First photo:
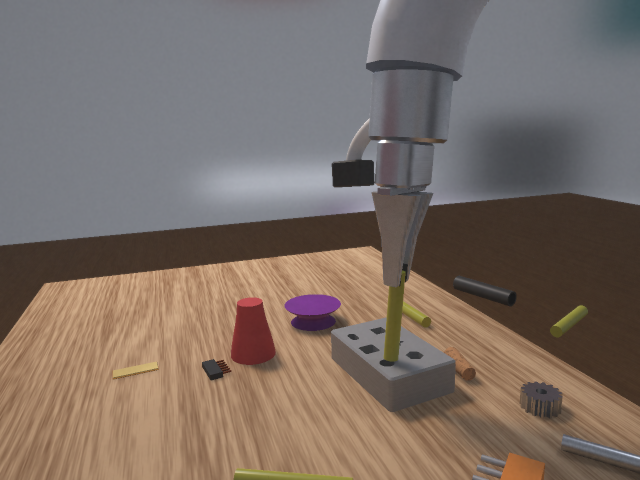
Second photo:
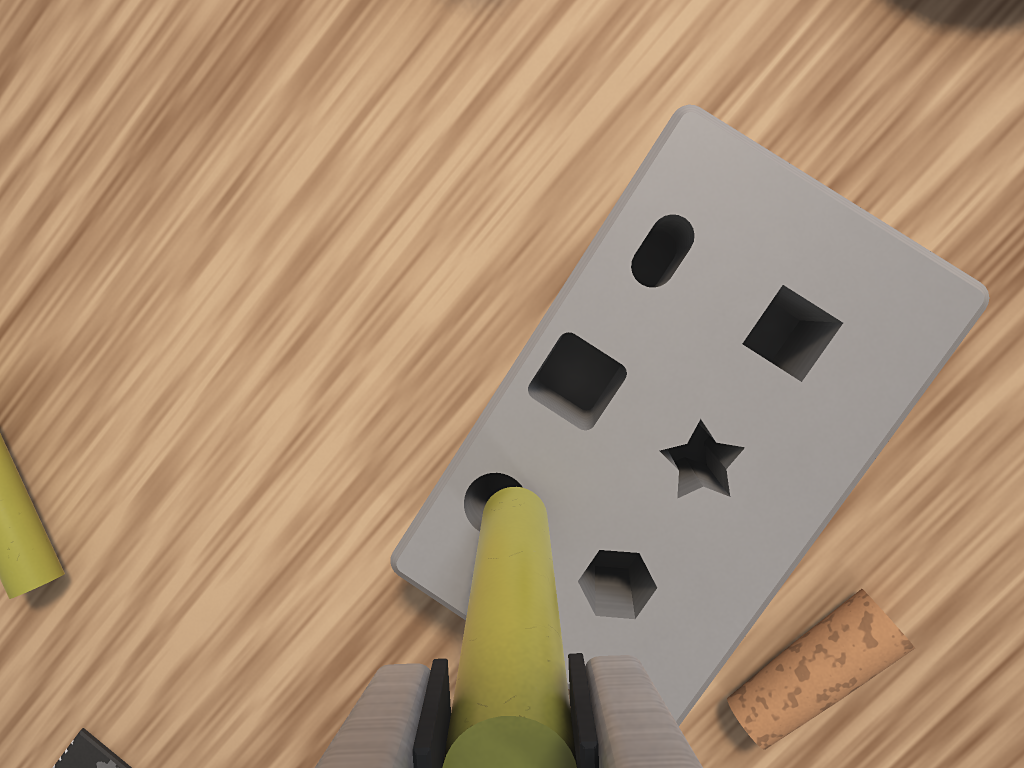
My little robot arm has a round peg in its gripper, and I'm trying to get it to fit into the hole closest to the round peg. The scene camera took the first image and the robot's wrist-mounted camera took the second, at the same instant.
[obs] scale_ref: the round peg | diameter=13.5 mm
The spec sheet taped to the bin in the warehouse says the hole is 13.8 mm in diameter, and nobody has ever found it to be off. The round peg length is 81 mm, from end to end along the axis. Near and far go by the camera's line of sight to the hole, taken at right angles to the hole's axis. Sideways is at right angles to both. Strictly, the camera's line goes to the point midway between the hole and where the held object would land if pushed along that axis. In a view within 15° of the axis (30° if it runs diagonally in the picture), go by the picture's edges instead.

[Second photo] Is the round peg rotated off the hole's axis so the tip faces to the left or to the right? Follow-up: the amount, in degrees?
6° left

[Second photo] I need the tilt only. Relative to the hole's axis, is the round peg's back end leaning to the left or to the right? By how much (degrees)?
6° right

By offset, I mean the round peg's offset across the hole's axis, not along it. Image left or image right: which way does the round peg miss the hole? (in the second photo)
Image right
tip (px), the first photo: (390, 358)
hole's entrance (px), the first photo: (387, 362)
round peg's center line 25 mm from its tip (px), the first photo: (393, 332)
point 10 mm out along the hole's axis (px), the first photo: (387, 352)
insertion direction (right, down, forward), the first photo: [0.03, 0.97, 0.24]
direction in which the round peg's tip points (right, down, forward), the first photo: [-0.05, 0.98, 0.18]
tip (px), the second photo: (514, 518)
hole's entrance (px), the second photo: (496, 504)
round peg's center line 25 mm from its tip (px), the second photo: (514, 563)
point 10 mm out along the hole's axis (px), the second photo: (489, 518)
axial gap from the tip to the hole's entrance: 3 mm
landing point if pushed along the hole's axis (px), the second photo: (516, 514)
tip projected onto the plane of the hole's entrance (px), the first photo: (390, 361)
